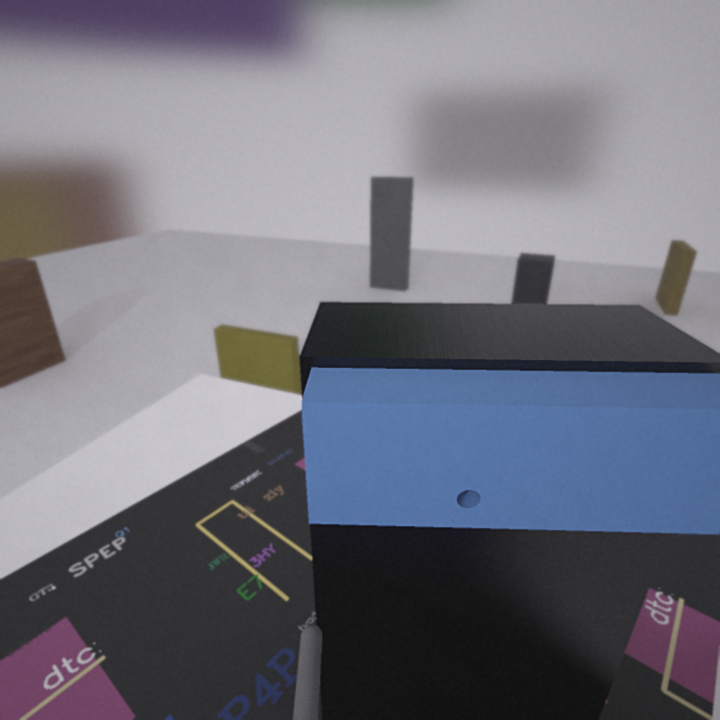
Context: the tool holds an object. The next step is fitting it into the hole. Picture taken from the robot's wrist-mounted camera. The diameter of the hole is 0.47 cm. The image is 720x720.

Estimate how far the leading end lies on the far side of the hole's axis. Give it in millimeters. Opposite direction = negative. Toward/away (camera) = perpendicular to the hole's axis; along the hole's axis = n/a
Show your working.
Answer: Leading end at [312, 627], hole at [468, 499]
Gap along the axis ≈ 9.1 mm
Pushed straight in, it lands at [317, 589]
Its miss has a component of 89.2 px away from the camera
Scale that way ≈ 3.43 px/mm
Offset = 89.2 / 3.43 = 26.0 mm
Answer: 26.0
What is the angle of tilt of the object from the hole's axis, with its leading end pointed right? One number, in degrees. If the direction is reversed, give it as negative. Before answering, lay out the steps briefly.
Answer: Leading end at [312, 627]
10 mm back along its center line: [308, 675]
If it were straight, that would be at [305, 677]
The difference has a component of 3.7 px right
At about 5.23 px/mm, that's 3.7 / 5.23 = 0.7 mm
Its rear end leans asin(0.7 / 10) = 4° that way, so its leading end points left
Answer: -4
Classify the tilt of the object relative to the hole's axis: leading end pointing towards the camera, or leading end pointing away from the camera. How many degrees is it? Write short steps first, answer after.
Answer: If it were straight, the object would be seen about 56° from end-on
It's seen about 52° from end-on
Its rear end leans 56 - 52 = 4° towards the camera, so its leading end points away from the camera
Answer: 4 degrees away
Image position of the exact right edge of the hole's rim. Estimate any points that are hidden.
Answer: [480, 499]
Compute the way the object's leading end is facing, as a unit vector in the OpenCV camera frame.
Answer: [-0.03, -0.36, 0.93]
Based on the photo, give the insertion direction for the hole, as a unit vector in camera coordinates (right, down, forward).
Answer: [0.04, -0.42, 0.91]
